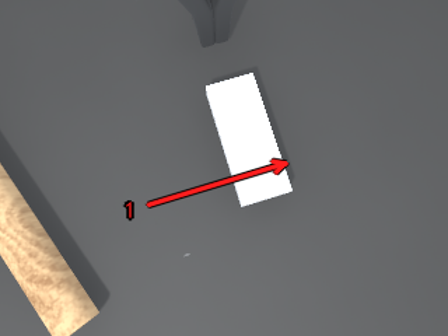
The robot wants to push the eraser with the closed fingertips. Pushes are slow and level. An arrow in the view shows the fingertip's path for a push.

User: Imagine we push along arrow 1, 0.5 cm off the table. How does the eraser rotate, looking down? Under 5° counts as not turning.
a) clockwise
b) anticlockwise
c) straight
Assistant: b

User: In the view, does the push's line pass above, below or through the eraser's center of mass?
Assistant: Below it

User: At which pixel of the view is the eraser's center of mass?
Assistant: [246, 140]

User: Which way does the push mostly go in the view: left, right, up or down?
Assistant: right
